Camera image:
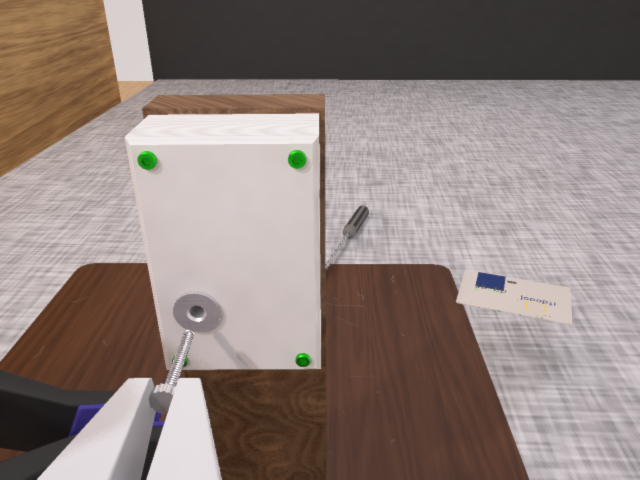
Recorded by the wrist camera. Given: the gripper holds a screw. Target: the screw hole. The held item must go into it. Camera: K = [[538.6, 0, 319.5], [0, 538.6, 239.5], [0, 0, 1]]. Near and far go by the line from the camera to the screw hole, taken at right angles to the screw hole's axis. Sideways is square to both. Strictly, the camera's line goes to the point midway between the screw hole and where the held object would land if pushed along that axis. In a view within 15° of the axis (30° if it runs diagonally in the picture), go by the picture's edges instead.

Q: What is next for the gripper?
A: It's lined up and straight, so slide it straight in.
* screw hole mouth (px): (196, 313)
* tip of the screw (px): (189, 334)
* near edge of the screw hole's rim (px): (198, 307)
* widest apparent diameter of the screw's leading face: 11 px
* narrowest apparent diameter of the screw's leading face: 8 px
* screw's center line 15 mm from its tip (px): (175, 371)
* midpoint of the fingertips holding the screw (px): (168, 387)
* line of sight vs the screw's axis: 40 degrees
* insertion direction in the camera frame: [0.00, -0.46, 0.89]
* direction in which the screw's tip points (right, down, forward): [0.01, -0.46, 0.89]
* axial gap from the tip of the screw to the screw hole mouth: 9.8 mm
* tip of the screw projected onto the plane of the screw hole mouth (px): (196, 313)
